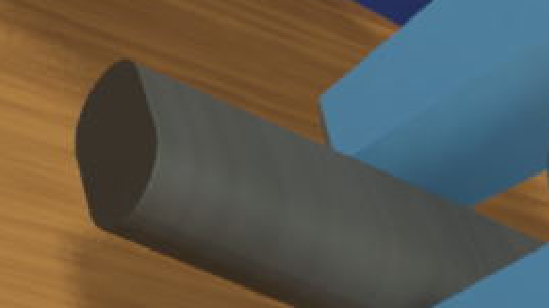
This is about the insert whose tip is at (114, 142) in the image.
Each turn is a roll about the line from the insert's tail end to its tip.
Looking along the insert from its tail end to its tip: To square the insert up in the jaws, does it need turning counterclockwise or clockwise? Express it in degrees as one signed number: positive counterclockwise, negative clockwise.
11
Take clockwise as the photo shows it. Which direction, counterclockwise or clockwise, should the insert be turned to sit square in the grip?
clockwise
